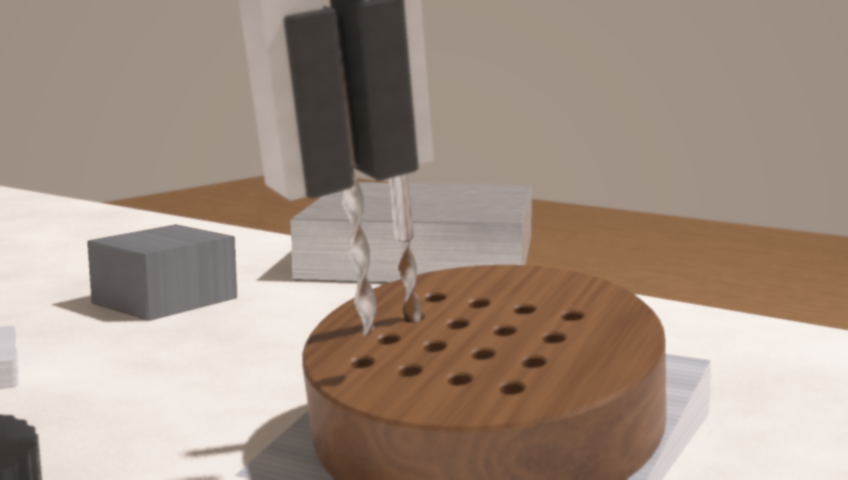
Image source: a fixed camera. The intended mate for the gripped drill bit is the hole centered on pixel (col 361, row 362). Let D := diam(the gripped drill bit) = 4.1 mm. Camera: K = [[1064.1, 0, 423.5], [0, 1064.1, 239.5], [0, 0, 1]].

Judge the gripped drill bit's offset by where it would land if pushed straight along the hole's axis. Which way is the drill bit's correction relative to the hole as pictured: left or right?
Left
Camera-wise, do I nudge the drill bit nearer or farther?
farther
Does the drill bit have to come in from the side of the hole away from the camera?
No
